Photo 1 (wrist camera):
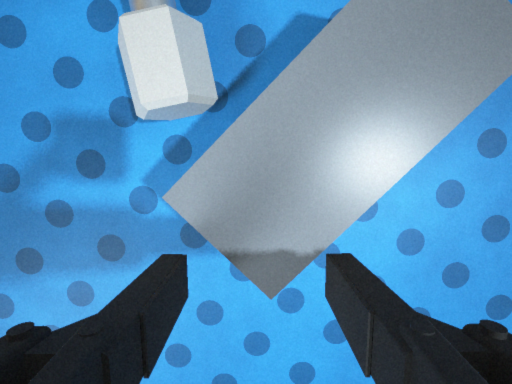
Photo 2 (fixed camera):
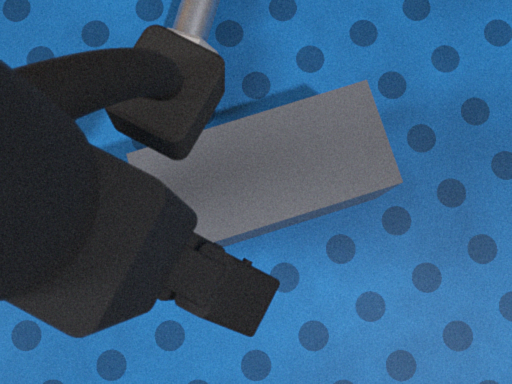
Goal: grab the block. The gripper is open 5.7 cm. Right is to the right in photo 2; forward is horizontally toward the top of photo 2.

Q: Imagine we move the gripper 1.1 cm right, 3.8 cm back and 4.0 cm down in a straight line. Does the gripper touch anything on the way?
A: No
